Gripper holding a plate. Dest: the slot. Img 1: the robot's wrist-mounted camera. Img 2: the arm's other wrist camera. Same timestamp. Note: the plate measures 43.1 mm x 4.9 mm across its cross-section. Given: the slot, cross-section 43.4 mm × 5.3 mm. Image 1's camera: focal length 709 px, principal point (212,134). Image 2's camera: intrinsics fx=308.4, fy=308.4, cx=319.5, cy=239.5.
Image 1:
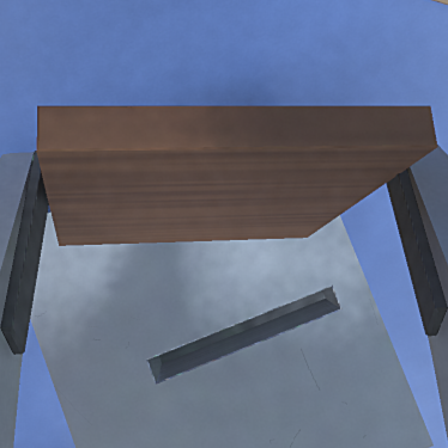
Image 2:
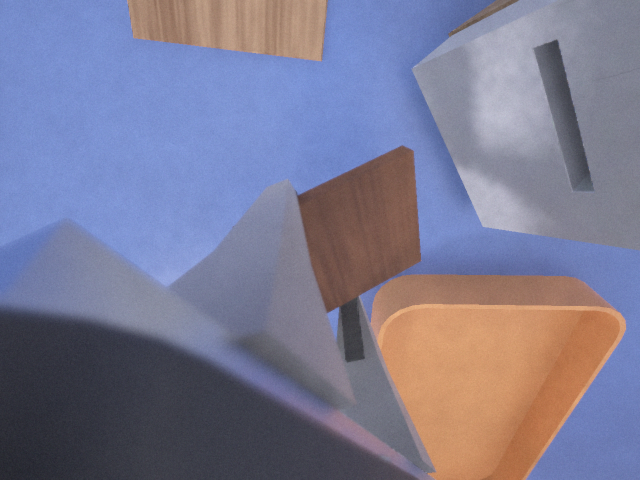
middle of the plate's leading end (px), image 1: (185,227)
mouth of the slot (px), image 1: (244,334)
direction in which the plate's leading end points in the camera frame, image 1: [-0.16, 0.33, 0.93]
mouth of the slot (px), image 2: (565,126)
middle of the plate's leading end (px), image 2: (413,209)
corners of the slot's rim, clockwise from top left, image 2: (532,48), (556,39), (593,192), (572,191)
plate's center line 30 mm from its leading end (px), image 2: (330,253)
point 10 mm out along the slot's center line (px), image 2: (544,149)
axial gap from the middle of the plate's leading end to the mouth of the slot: 35 mm
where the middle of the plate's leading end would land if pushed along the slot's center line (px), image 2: (480,144)
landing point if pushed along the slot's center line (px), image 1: (190,225)
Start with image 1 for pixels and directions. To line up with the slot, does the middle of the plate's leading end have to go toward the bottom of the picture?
yes
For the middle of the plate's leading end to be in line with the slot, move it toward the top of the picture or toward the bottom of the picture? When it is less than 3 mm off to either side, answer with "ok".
down
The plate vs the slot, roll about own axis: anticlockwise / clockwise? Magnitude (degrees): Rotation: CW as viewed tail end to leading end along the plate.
clockwise, 18.7°
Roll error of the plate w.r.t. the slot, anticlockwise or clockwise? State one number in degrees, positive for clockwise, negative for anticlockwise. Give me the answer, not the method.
18.7
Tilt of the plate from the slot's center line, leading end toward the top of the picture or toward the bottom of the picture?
down
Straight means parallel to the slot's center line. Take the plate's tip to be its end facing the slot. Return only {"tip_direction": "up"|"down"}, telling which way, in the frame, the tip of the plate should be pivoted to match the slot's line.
{"tip_direction": "up"}
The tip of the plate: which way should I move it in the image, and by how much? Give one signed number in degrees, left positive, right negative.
-8.6°
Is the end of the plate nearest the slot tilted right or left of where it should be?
left
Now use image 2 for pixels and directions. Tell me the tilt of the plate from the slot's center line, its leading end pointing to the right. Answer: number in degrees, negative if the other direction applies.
15.5
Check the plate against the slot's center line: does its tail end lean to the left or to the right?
left
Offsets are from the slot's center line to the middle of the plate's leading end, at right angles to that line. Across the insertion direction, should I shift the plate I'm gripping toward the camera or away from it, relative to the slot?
I should shift it toward the camera.
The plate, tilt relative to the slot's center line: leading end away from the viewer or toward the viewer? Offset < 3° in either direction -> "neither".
neither
